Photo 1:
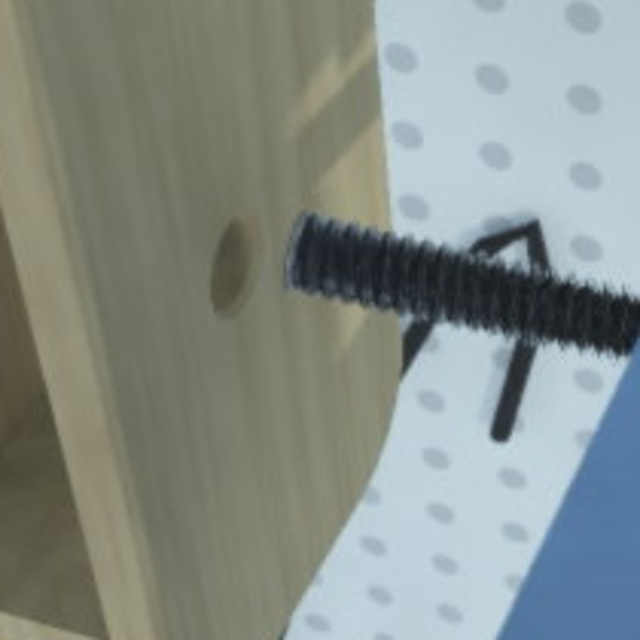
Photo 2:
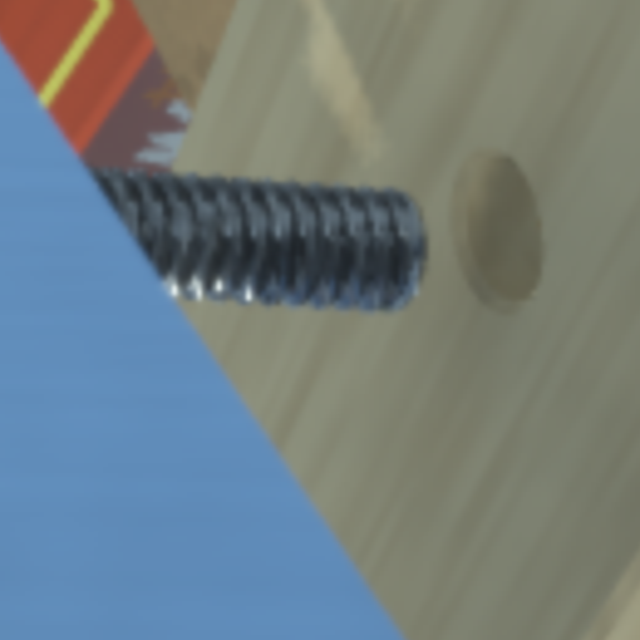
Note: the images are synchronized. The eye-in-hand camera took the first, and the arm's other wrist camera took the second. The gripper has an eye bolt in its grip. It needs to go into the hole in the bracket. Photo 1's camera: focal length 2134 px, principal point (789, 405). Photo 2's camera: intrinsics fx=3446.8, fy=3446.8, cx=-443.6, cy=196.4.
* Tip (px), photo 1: (294, 249)
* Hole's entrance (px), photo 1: (237, 264)
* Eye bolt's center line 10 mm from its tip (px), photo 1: (509, 299)
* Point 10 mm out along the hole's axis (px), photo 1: (440, 316)
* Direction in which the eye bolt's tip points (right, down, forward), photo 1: [-0.97, -0.22, -0.05]
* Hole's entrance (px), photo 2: (495, 230)
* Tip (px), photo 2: (398, 251)
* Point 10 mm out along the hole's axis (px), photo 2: (202, 274)
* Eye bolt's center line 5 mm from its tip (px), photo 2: (251, 241)
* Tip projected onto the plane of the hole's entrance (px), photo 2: (474, 240)
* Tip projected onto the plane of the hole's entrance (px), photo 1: (240, 236)
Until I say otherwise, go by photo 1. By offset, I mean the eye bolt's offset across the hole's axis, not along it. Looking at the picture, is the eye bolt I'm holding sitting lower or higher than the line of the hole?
higher
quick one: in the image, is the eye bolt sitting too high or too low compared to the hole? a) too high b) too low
a
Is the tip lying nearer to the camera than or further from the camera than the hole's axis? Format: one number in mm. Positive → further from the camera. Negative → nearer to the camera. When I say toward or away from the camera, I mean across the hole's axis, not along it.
-0.4
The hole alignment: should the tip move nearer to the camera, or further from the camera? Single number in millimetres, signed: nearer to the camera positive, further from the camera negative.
-0.4
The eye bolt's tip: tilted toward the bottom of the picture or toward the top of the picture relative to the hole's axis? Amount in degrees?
Down, 1°
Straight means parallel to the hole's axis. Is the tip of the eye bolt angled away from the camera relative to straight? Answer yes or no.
no
